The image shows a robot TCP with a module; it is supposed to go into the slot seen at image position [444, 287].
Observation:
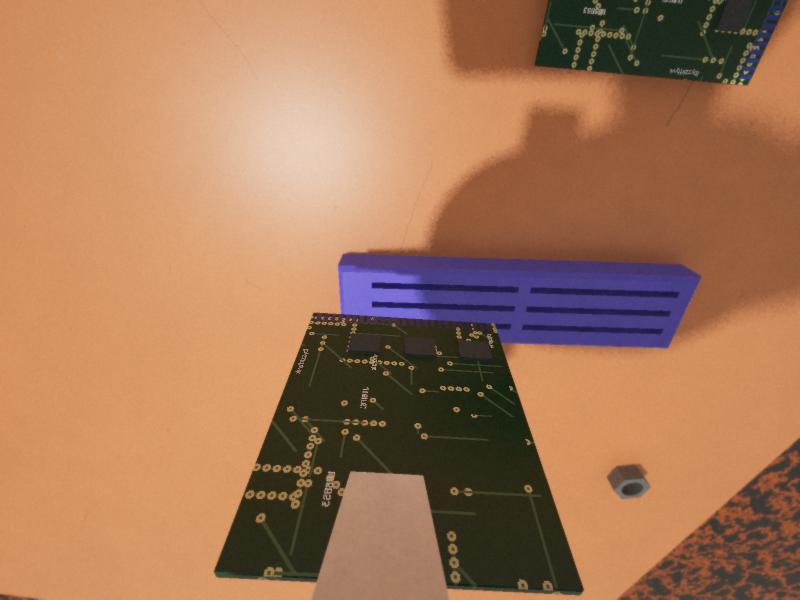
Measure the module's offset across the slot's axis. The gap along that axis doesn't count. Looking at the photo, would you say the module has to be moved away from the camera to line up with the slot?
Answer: Yes

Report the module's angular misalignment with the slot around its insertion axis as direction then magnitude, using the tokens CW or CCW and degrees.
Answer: CW 2

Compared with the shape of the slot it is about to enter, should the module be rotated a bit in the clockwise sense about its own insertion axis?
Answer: No

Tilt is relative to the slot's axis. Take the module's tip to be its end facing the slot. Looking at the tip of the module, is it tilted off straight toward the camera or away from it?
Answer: Toward

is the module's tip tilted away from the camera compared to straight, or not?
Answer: no

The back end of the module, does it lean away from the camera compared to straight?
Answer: Yes

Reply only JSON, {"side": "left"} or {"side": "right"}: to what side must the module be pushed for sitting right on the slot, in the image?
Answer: {"side": "right"}

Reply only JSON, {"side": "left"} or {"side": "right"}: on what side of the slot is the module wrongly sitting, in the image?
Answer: {"side": "left"}

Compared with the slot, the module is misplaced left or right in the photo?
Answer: Left
